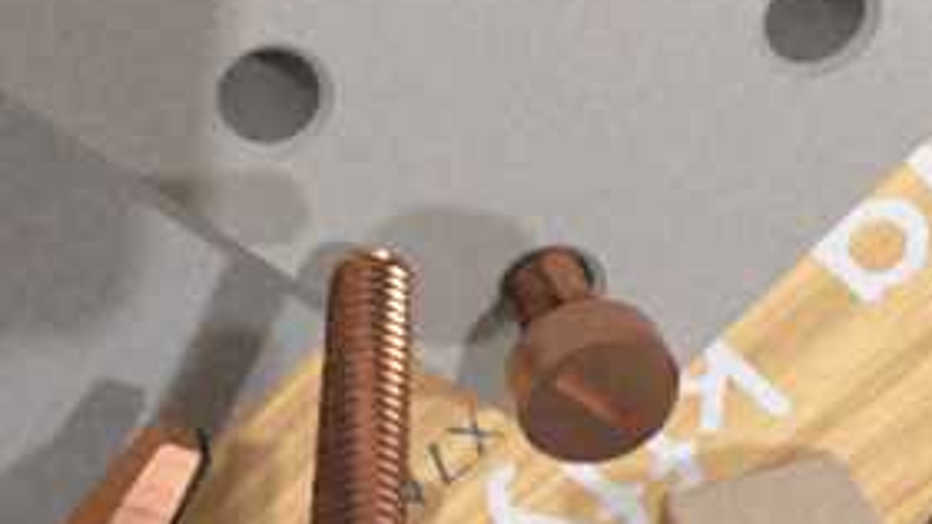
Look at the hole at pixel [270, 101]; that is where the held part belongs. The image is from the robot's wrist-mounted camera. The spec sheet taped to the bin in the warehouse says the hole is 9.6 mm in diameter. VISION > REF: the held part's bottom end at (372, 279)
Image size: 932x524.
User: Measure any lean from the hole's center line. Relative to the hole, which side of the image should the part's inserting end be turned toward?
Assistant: Left

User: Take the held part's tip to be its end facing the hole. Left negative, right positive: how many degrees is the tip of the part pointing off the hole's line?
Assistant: 14°

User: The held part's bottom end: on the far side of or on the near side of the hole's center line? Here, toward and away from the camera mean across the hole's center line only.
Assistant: Far side

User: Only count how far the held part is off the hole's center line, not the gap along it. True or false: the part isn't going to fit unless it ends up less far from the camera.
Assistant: True

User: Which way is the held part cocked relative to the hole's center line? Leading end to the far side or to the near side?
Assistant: Near side

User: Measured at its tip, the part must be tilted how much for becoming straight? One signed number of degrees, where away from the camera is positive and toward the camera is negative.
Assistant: +8°

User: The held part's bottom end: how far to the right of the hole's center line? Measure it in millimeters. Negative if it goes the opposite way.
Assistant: 4.0

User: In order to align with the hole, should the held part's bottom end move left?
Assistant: Yes
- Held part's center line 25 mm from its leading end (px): (360, 491)
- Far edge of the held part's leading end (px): (383, 309)
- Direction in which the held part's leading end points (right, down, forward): [0.09, -0.71, 0.70]
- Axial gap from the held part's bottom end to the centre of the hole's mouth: 10.4 mm
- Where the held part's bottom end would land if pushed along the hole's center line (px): (353, 222)
